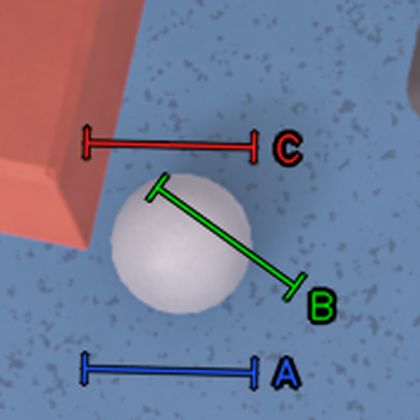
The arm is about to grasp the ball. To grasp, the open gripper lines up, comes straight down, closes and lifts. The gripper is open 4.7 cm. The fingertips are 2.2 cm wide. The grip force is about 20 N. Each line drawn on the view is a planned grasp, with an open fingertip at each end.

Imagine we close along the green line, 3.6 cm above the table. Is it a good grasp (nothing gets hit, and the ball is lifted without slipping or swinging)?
No
